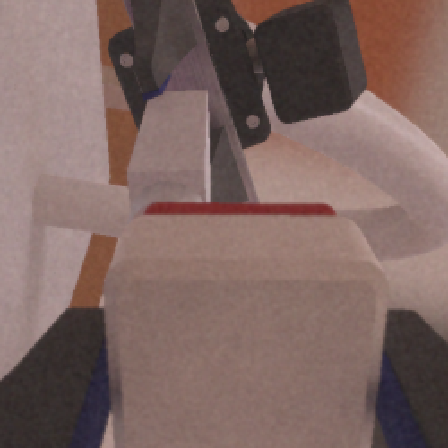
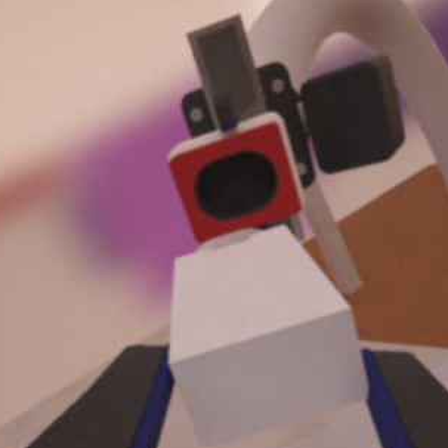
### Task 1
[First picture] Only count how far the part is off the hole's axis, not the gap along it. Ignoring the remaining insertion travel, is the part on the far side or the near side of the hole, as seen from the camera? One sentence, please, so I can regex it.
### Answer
It is on the far side.

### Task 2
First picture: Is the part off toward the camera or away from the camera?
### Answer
away from the camera

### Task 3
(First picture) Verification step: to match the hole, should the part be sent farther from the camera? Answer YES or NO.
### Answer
NO

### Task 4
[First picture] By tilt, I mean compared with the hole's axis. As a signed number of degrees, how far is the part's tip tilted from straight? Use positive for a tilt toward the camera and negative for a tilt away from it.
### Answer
-7°

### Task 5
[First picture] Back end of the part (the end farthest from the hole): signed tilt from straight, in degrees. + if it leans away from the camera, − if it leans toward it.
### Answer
-7°

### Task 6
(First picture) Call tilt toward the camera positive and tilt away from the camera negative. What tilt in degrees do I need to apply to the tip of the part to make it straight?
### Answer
+7°

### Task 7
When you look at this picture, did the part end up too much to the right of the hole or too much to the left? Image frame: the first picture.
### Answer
left

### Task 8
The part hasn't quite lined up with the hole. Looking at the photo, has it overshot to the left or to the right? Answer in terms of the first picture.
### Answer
It has overshot to the left.

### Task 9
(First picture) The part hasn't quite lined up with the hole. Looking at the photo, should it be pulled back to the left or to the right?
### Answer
It should be pulled back to the right.
